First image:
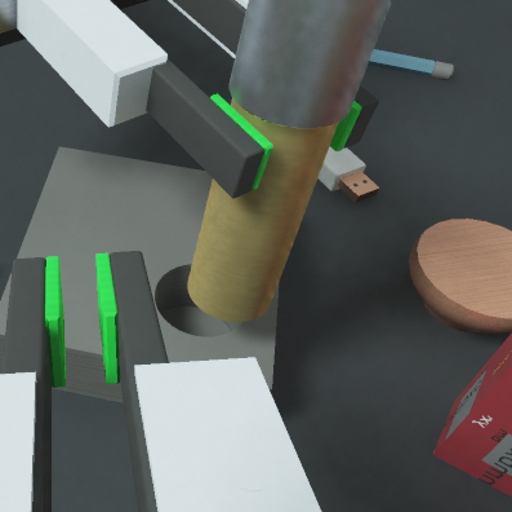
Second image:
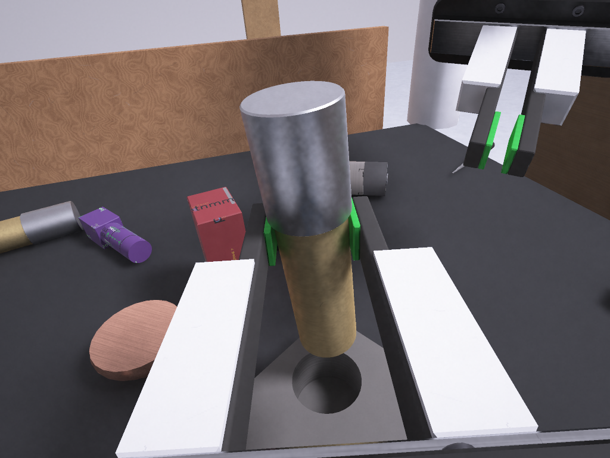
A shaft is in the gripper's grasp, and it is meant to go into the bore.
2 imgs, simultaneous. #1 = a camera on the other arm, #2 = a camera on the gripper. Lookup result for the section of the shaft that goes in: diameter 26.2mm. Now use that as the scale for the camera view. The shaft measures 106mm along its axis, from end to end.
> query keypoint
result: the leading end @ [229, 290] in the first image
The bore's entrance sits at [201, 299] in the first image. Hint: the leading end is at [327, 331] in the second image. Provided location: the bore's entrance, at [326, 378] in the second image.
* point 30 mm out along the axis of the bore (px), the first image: [217, 237]
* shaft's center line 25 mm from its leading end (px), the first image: [248, 229]
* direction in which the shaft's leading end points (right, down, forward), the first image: [-0.06, 0.68, 0.73]
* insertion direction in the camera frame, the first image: [-0.02, 0.62, 0.78]
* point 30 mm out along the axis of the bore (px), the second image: [324, 336]
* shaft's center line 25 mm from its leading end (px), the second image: [321, 294]
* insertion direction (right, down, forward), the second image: [0.06, 0.83, 0.56]
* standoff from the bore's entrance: 1.79 cm
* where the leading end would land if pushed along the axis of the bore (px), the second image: [328, 355]
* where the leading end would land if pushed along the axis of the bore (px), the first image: [219, 325]
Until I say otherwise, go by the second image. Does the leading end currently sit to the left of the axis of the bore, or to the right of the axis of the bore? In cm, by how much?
right, 0.15 cm
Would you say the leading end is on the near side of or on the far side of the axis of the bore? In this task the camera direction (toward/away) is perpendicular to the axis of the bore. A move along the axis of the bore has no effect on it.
far side
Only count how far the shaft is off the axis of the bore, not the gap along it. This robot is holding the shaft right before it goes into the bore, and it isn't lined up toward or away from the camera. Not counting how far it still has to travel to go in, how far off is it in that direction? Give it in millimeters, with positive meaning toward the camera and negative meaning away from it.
-12.0 mm
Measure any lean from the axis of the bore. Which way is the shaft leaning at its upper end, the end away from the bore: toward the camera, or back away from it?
Toward the camera
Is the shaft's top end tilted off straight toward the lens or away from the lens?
Toward the lens, 3 degrees.
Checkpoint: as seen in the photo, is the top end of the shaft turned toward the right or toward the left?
left
